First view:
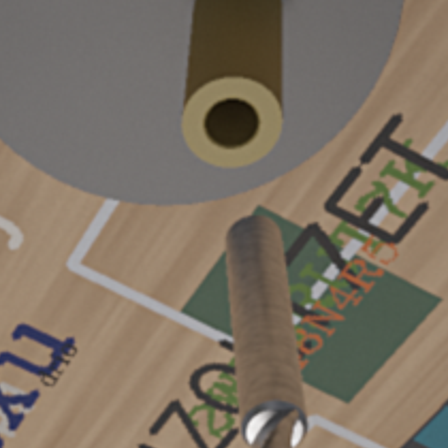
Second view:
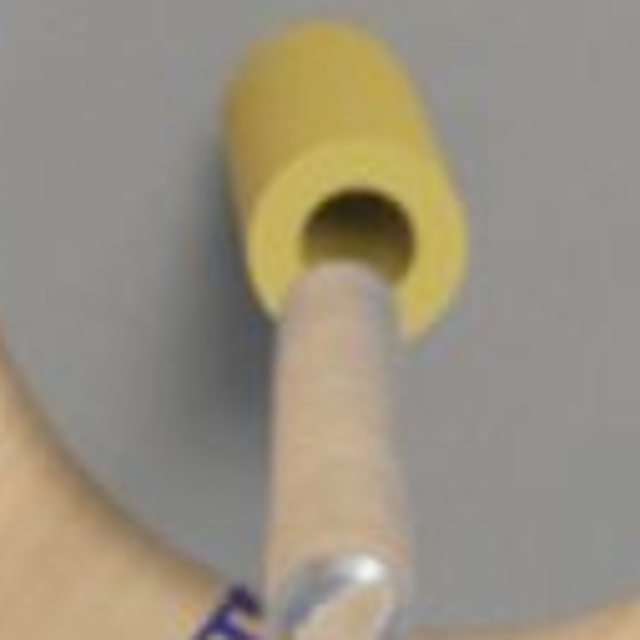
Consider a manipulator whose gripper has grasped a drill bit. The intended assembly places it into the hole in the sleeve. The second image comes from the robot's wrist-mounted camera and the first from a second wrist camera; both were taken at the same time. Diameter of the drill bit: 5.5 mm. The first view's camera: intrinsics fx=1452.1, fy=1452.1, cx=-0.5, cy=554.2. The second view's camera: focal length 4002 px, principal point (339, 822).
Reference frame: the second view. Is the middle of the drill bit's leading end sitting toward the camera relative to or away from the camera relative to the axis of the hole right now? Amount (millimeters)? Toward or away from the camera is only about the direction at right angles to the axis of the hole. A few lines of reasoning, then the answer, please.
The second view: leading end at (339, 315), hole at (357, 246)
The first view: leading end at (252, 237), hole at (231, 123)
Let g be the gap along the axis, d the offset away from the second view's camera, and s the offset to the right in the second view
s ≈ -1.7 mm
In the second view it looks 2.6 mm out along the axis: 0.28 g + 0.96 d + 0.01 s = 2.6
In the first view it looks 10.7 mm out along the axis: 0.5 g - 0.79 d + 0.35 s = 10.7
Solving: g = 18.4 mm, d = -2.6 mm
=> toward, 2.6 mm
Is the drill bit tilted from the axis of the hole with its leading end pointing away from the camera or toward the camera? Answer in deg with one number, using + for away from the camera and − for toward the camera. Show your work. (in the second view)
If it were straight, the drill bit would be seen about 17° from end-on
It's seen about 21° from end-on
Its rear end leans 21 - 17 = 4° away from the camera, so its leading end points toward the camera
=> -4
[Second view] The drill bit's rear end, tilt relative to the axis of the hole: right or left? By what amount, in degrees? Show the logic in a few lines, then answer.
Leading end at (339, 315)
30 mm back along its center line: (339, 605)
If it were straight, that would be at (403, 547)
The difference has a component of 77.6 px left
At about 26.93 px/mm, that's 77.6 / 26.93 = 2.9 mm
Its rear end leans asin(2.9 / 30) = 6° that way, so its leading end points right
=> left, 6°
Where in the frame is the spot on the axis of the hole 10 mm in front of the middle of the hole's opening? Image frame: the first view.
(229, 174)
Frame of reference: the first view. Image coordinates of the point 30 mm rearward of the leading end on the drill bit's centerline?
(273, 416)
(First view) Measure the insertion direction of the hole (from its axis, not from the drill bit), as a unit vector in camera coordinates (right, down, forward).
[0.14, -0.72, 0.68]
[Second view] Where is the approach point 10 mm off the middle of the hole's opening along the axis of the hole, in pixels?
(375, 305)
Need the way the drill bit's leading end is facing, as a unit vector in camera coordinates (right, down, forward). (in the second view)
[0.00, -0.47, 0.88]
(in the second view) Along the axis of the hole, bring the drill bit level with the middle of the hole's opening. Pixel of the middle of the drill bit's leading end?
(309, 205)
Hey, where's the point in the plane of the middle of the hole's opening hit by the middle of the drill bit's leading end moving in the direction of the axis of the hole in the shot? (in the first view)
(255, 138)
